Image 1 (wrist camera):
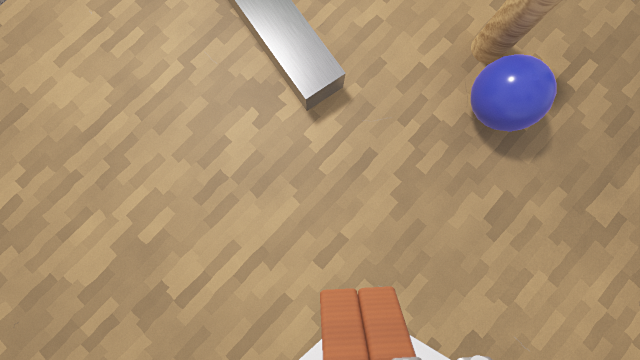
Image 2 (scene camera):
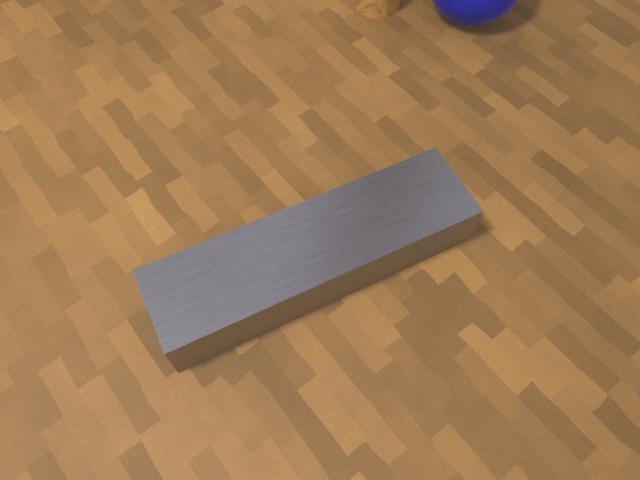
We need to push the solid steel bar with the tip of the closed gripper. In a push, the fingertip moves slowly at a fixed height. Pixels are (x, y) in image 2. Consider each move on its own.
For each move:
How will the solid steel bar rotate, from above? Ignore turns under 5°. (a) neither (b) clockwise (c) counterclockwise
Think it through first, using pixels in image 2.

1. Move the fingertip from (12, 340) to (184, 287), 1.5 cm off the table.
Center of mass: (314, 254)
The line of the push goes through the center of mass.
That leaves almost no lever to turn it.
Answer: a

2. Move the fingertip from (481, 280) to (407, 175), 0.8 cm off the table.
Center of mass: (314, 254)
Looking along the push, its line passes 5.1 cm right of the center of mass.
Pushing on the right turns it counterclockwise.
Answer: c

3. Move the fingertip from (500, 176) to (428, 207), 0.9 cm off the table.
Center of mass: (314, 254)
The line of the push goes through the center of mass.
That leaves almost no lever to turn it.
Answer: a
